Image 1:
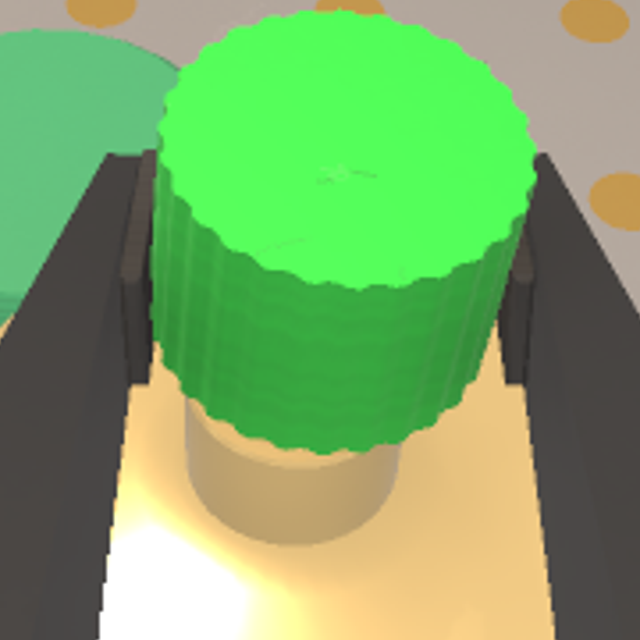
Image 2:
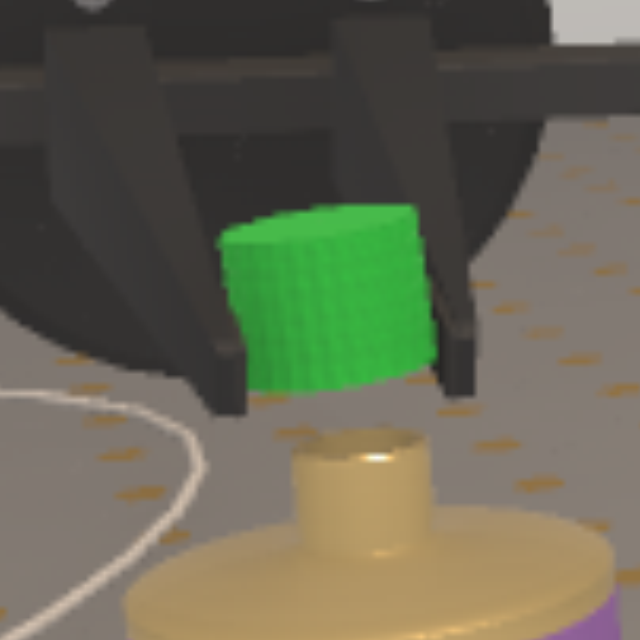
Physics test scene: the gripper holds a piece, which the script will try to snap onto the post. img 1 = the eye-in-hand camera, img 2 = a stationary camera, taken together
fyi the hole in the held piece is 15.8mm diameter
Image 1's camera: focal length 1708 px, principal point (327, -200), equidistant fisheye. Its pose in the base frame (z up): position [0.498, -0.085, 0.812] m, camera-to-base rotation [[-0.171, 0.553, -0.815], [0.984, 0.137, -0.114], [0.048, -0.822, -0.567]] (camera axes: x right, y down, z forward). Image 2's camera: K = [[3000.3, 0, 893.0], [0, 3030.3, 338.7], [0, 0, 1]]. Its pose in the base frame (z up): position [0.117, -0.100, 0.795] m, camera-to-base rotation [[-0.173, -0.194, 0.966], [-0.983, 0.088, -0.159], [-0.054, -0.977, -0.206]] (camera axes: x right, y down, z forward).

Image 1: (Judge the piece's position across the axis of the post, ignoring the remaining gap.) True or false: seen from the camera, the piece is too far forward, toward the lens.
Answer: True

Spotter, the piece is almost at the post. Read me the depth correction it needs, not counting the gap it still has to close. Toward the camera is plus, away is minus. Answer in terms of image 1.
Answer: -1.1 mm

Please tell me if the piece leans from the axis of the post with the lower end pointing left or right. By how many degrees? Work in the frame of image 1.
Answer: 3° left

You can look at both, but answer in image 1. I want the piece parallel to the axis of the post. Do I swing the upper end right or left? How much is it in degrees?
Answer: 3° left

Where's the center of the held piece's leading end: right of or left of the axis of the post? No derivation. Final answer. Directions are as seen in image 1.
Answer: right

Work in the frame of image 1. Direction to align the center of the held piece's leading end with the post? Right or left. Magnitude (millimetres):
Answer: 1.1 mm left

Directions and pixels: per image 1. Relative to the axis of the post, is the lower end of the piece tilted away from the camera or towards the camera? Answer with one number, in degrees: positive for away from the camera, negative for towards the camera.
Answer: 1
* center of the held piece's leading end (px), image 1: (319, 313)
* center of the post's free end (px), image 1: (297, 372)
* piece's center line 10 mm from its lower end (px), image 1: (337, 207)
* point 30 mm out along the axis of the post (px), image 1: (318, 30)
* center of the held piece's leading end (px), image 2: (340, 369)
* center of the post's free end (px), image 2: (359, 442)
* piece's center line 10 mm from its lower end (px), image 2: (325, 276)
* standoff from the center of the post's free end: 7.8 mm
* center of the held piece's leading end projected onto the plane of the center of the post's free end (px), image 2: (347, 441)
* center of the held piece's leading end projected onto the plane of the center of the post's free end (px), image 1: (313, 387)
